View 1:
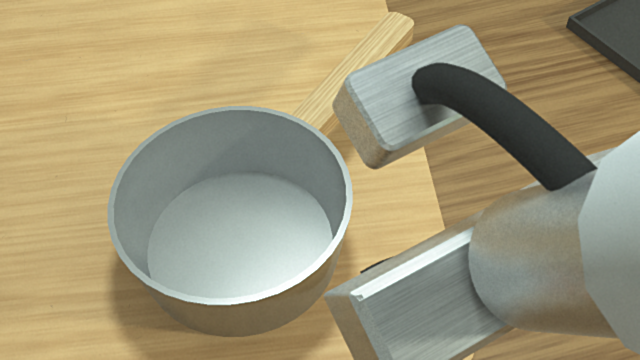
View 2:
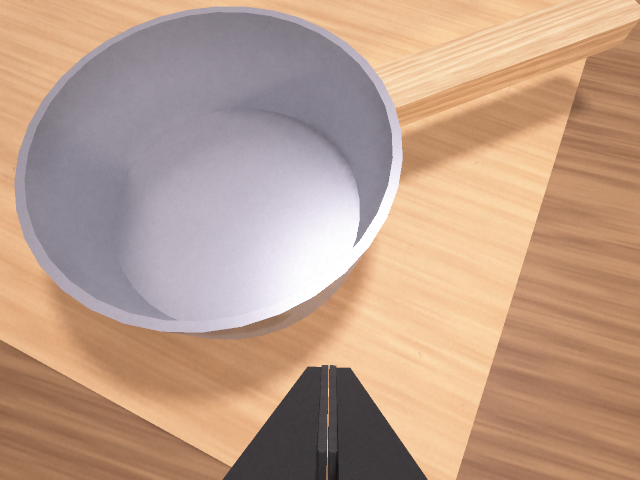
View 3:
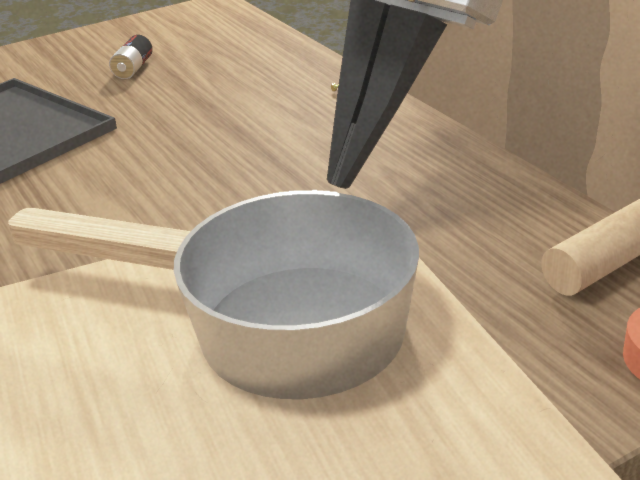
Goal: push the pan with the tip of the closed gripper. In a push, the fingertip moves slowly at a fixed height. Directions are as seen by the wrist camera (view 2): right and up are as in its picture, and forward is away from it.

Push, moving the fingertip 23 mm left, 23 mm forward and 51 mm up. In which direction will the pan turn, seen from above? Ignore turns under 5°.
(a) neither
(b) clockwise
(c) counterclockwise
a

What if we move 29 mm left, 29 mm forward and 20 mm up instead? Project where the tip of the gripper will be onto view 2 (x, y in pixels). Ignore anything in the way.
(249, 302)

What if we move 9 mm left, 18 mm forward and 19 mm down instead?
(301, 417)

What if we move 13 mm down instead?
(328, 420)
